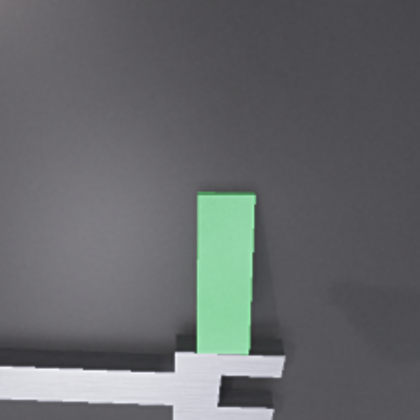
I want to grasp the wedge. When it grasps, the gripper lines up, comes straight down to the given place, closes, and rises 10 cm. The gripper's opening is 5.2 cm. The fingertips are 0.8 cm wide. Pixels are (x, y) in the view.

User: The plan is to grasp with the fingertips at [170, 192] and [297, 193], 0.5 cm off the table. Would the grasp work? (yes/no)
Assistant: no
